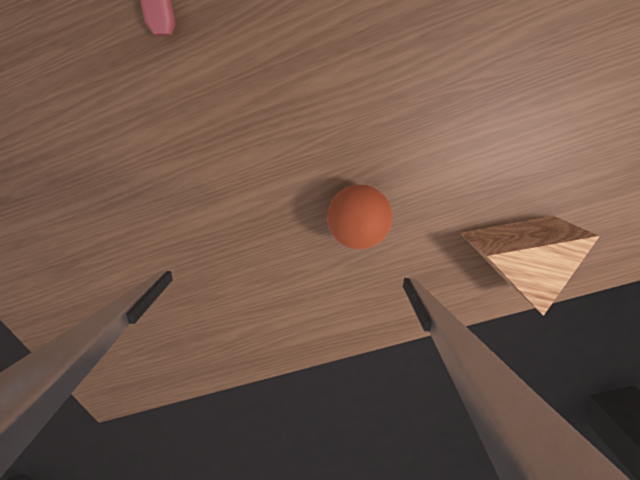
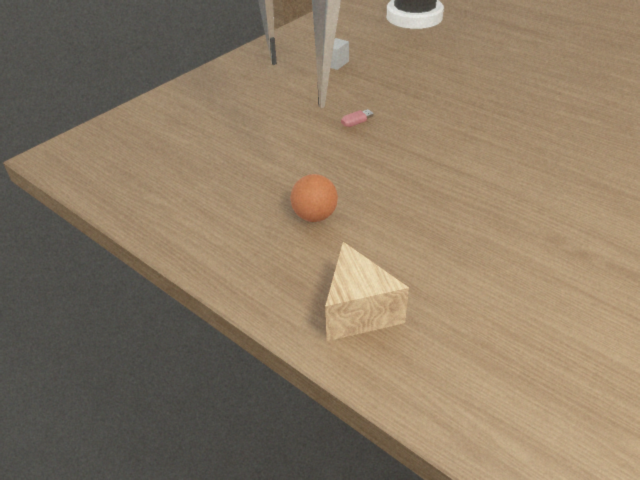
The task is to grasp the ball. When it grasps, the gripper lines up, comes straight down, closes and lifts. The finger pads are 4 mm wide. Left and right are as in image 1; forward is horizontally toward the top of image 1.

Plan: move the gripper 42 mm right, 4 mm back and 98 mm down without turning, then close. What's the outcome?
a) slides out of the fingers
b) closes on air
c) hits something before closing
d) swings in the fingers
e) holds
e

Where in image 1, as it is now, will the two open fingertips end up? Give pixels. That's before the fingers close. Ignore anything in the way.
[295, 209] and [424, 214]

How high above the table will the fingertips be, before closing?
27 mm

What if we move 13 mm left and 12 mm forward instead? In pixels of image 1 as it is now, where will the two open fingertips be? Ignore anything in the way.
[130, 247] and [371, 255]

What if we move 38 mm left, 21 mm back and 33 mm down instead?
[137, 278] and [311, 283]

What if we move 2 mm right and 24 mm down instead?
[199, 249] and [394, 255]

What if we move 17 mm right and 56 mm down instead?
[247, 225] and [407, 230]
